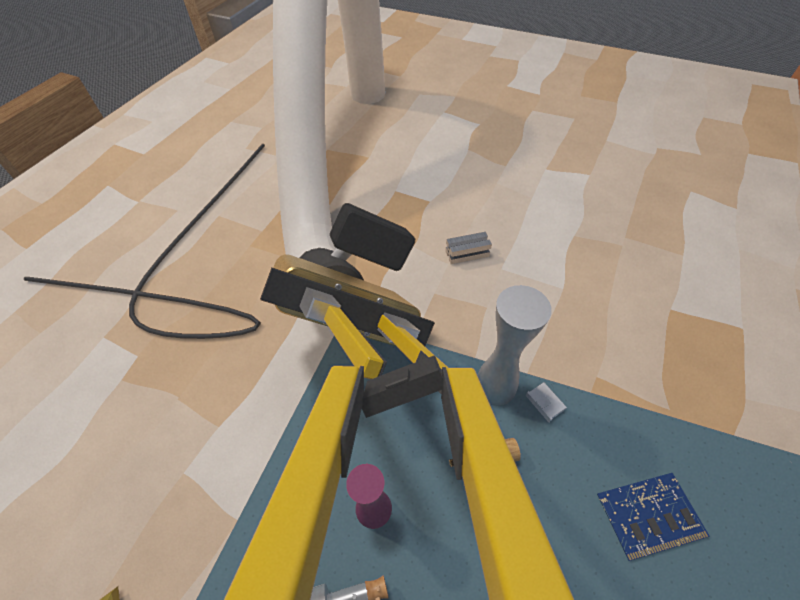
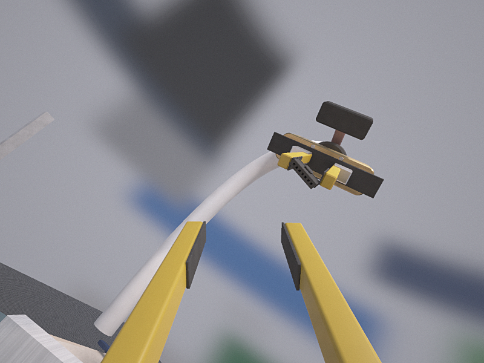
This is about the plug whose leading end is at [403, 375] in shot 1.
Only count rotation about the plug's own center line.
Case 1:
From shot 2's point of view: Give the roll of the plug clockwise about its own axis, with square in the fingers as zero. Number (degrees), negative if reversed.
23
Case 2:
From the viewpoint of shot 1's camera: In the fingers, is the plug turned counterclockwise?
Yes
